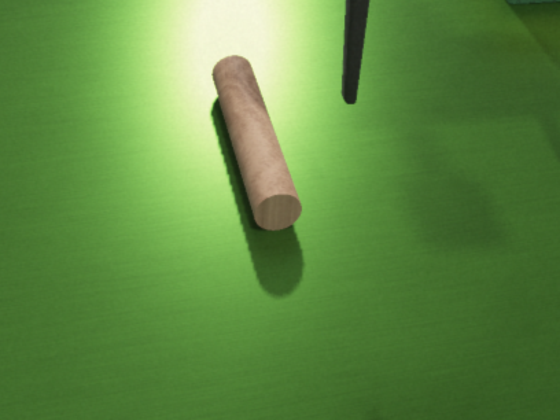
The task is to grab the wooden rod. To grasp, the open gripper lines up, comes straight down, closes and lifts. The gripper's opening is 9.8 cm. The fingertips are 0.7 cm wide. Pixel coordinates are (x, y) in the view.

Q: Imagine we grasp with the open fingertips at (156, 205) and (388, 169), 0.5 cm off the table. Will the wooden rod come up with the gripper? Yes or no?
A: Yes
